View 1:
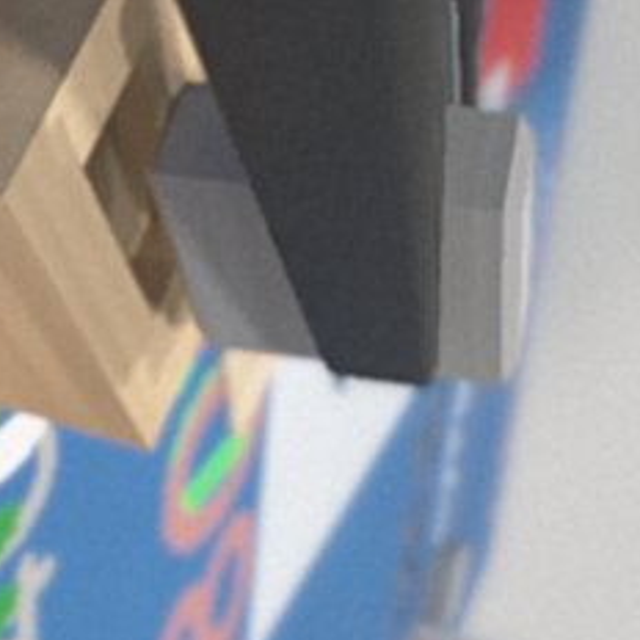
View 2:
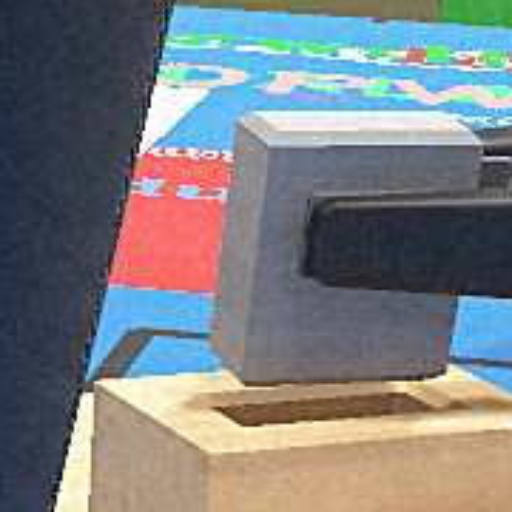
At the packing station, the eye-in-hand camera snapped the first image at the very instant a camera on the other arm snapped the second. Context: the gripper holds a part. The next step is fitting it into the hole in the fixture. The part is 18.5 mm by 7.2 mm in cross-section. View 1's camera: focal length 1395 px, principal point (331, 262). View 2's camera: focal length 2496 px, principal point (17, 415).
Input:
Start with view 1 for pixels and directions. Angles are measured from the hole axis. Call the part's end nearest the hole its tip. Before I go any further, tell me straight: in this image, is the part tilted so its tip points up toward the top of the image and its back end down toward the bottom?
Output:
No
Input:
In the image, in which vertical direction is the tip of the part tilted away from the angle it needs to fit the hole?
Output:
Down
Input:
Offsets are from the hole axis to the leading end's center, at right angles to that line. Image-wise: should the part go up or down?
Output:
Up
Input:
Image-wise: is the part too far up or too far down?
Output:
Too far down
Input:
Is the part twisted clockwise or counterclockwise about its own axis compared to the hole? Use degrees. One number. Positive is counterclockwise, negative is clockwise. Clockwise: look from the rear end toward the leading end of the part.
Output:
-5
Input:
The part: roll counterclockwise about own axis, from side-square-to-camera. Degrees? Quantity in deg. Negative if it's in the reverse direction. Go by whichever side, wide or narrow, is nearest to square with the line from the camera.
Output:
-35
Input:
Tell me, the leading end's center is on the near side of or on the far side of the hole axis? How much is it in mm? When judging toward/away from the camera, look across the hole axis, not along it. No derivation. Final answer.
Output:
1 mm to the near side
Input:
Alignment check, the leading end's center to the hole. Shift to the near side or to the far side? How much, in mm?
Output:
1 mm to the far side
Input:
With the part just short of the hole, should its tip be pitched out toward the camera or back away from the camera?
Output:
Back away from the camera
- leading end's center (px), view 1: (183, 220)
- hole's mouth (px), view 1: (157, 199)
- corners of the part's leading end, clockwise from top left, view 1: (170, 101), (215, 262), (195, 326), (145, 169)
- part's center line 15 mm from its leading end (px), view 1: (417, 247)
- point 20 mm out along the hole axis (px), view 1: (458, 269)
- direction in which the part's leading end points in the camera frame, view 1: [-0.97, -0.12, 0.20]
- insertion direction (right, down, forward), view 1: [-0.94, -0.22, 0.26]
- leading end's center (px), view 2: (325, 371)
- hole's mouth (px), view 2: (329, 401)
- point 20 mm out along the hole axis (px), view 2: (347, 162)
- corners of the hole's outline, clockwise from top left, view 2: (203, 396), (405, 380), (456, 405), (248, 423)
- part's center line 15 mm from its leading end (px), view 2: (350, 199)
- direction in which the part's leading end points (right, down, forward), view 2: [-0.08, 0.92, 0.39]
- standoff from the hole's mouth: 2 mm
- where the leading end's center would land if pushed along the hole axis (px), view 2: (323, 397)
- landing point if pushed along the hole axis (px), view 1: (151, 212)
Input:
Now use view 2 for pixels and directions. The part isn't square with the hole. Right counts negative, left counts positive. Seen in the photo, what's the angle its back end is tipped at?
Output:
-4°
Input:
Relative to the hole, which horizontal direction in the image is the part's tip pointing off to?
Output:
Left
